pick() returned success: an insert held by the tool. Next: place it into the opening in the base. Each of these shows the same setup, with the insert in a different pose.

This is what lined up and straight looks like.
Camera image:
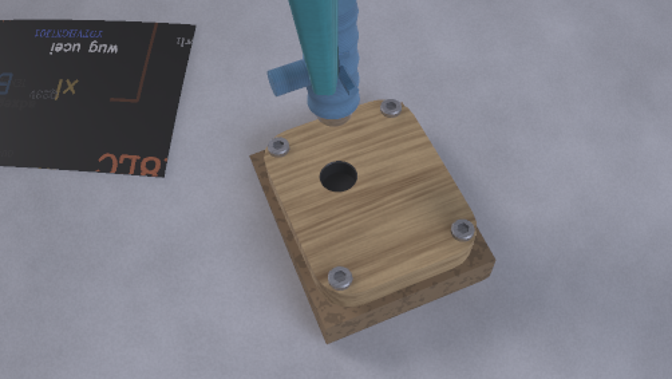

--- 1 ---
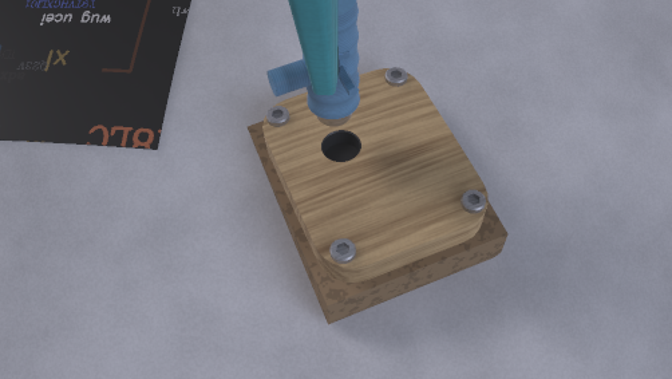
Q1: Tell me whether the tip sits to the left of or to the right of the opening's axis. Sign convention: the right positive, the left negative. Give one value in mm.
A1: -1.2
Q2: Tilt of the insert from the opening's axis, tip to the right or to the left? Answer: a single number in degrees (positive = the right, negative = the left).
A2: 0
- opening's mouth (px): (341,145)
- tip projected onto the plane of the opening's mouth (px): (336,149)

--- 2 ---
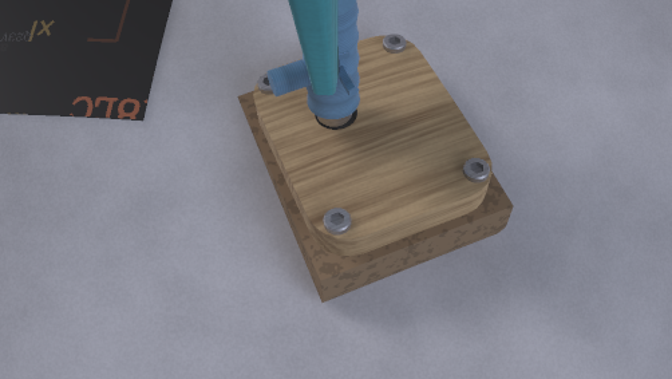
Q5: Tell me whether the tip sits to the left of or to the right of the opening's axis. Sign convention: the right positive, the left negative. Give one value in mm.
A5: -0.4
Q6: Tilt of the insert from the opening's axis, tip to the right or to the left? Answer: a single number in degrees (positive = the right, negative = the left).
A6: 0
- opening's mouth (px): (336,113)
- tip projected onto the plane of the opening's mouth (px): (334,120)

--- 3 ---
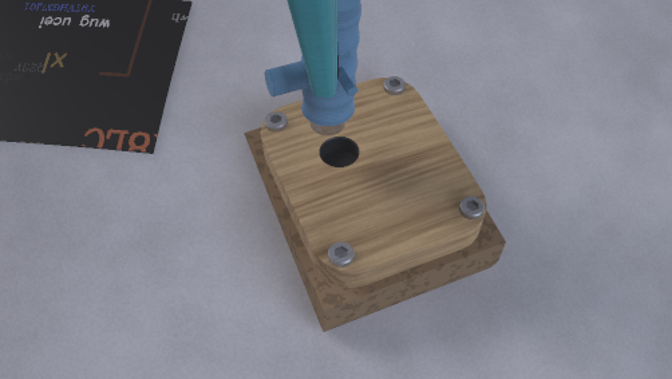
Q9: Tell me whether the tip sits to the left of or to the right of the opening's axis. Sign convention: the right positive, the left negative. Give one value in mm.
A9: -2.8
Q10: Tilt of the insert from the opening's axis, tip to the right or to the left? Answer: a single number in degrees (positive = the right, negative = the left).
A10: -2
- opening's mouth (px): (339,151)
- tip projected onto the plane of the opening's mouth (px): (328,162)

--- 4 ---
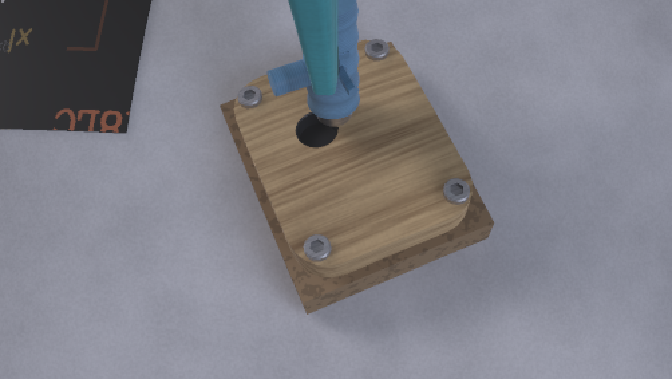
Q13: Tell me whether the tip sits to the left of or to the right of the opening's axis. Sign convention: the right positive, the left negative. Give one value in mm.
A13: 4.7
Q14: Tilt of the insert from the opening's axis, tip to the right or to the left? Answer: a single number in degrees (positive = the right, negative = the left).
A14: -2
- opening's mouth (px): (316,129)
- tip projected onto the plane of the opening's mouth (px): (335,120)

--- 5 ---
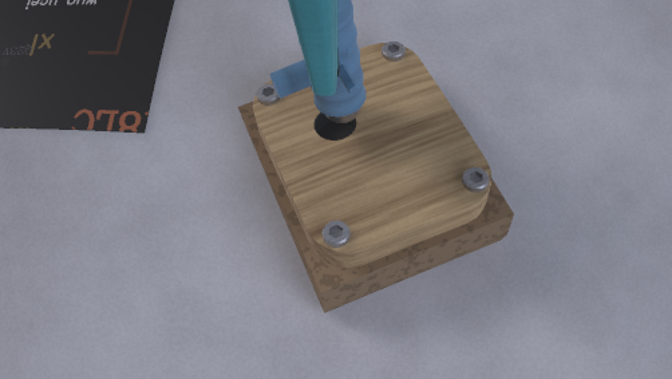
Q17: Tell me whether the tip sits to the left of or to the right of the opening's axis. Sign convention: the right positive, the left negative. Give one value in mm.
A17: 2.2
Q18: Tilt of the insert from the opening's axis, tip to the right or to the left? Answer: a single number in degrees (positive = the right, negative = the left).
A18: 4
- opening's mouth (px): (335,123)
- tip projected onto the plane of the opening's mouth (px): (343,119)

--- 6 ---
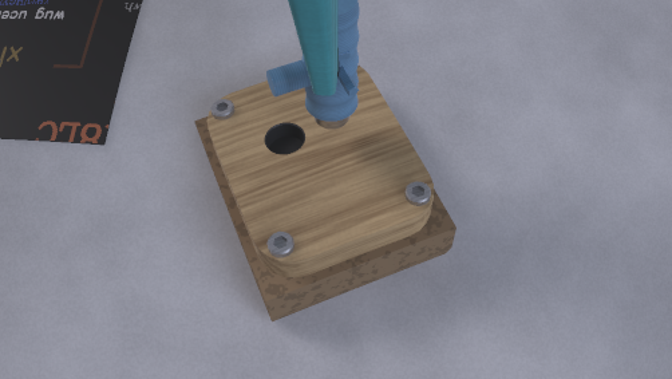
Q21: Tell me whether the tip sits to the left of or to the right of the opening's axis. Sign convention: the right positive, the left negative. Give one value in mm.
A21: 12.3
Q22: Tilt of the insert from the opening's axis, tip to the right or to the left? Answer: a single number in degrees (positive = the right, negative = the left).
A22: -1
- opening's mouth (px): (284,138)
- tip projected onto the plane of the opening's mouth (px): (333,141)

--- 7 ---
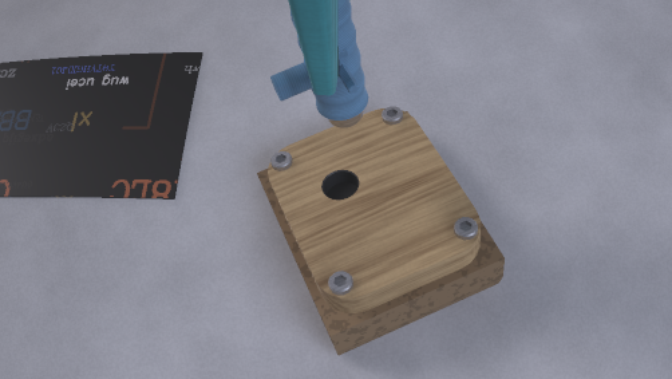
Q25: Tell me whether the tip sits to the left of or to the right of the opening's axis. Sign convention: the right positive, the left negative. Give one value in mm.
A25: 5.5
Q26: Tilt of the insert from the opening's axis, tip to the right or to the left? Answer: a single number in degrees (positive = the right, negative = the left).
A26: 1
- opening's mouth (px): (340,184)
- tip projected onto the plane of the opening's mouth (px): (360,184)
